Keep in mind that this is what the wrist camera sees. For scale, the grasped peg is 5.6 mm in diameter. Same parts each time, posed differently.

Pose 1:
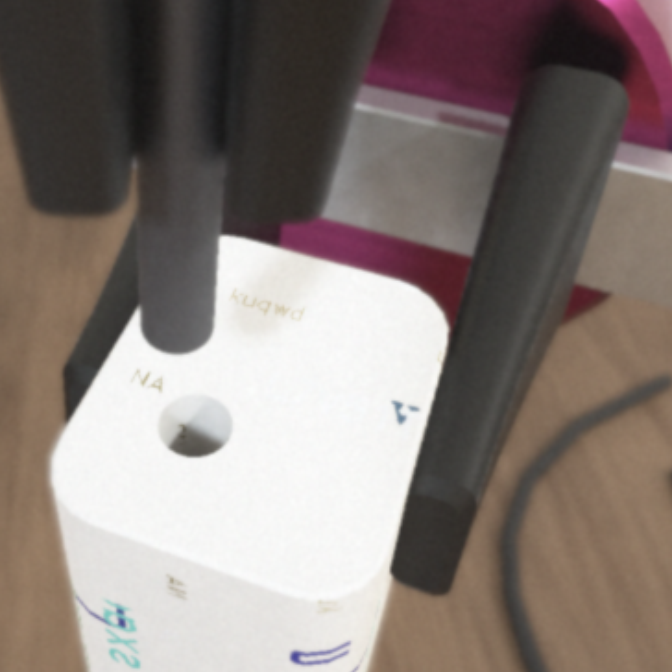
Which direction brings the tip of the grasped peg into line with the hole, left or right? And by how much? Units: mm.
1.2 mm right

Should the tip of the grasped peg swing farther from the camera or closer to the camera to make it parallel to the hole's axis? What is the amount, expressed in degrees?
4° closer

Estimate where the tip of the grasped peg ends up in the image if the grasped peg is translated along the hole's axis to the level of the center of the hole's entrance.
(180, 419)

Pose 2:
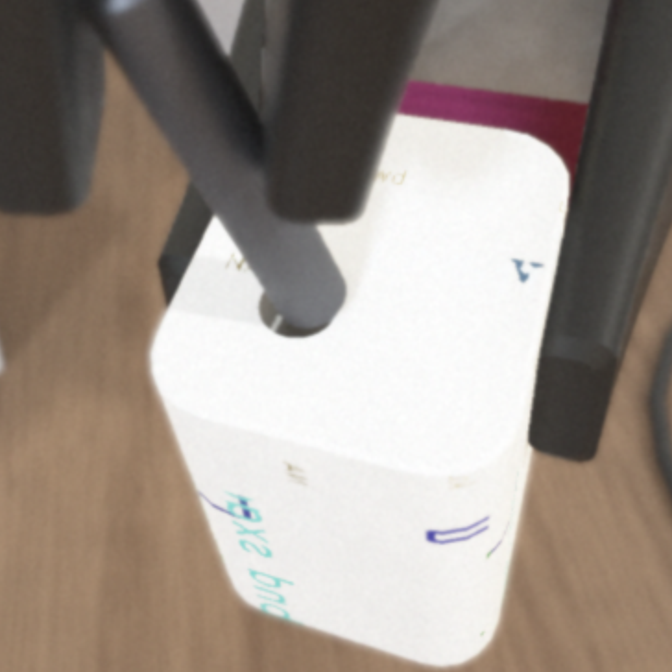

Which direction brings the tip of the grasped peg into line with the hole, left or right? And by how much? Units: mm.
1.2 mm left

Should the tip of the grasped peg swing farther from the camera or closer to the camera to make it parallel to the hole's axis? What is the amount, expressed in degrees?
4° closer

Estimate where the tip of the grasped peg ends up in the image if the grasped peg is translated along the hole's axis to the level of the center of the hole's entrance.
(314, 304)

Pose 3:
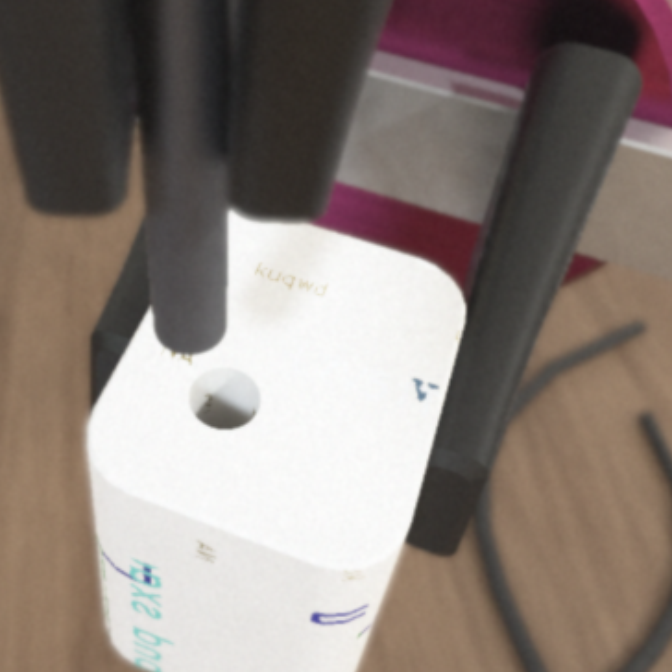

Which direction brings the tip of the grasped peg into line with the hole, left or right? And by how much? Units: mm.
3.0 mm right

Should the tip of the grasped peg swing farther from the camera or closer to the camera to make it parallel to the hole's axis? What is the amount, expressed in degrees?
0°

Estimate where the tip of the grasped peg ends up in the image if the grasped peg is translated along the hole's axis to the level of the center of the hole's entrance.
(187, 417)

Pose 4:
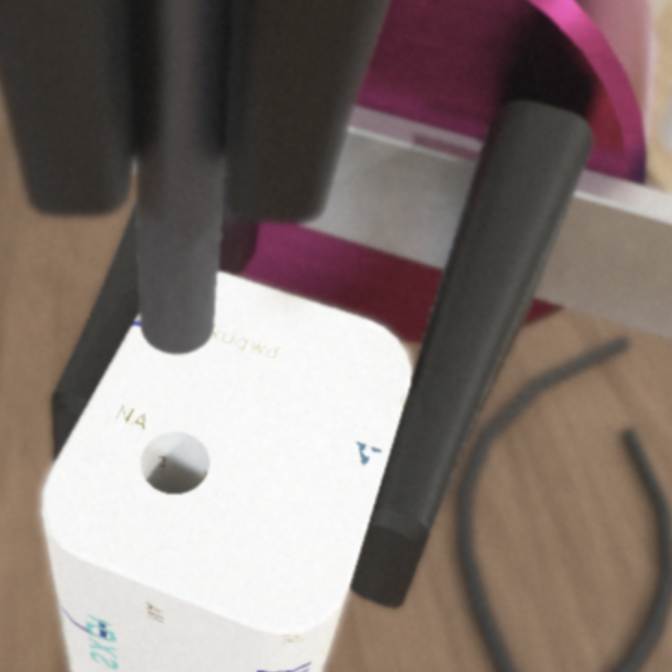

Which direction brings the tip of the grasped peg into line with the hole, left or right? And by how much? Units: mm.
0.0 mm

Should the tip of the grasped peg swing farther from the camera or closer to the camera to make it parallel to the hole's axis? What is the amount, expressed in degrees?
0°

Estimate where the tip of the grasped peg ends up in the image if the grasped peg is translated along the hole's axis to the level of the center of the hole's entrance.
(175, 462)

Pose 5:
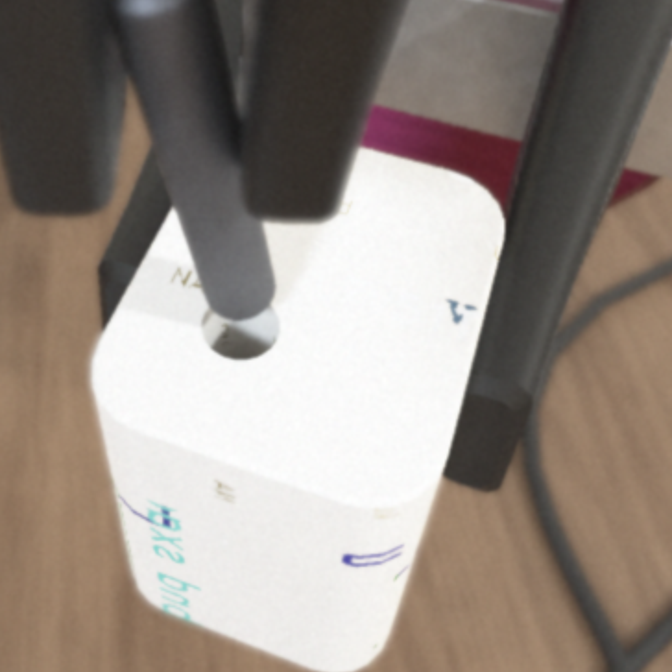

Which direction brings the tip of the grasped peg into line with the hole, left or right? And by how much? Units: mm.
0.0 mm

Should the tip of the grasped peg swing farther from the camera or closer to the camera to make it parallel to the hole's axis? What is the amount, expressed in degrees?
7° closer

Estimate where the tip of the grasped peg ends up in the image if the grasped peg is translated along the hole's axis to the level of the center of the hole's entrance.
(241, 311)

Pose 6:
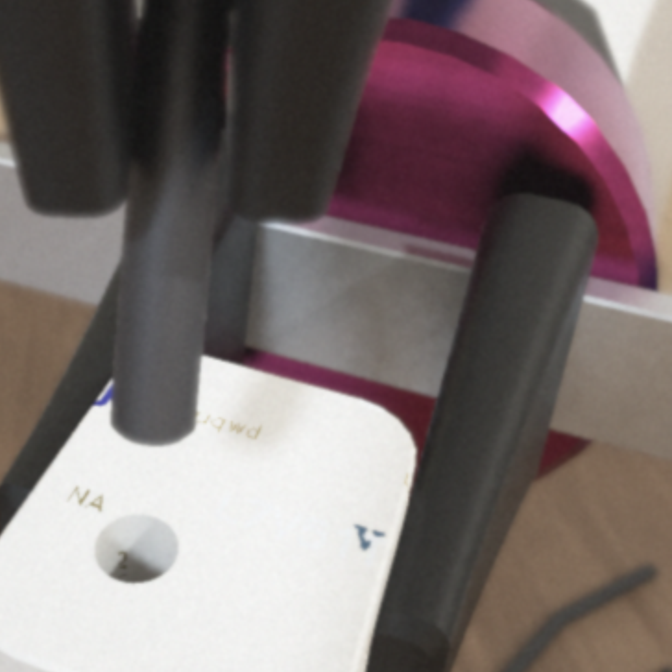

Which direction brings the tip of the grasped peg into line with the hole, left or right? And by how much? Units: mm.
1.0 mm left

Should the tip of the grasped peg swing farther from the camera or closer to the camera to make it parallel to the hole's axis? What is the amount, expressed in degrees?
21° farther

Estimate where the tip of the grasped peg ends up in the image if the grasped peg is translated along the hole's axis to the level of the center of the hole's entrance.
(151, 573)
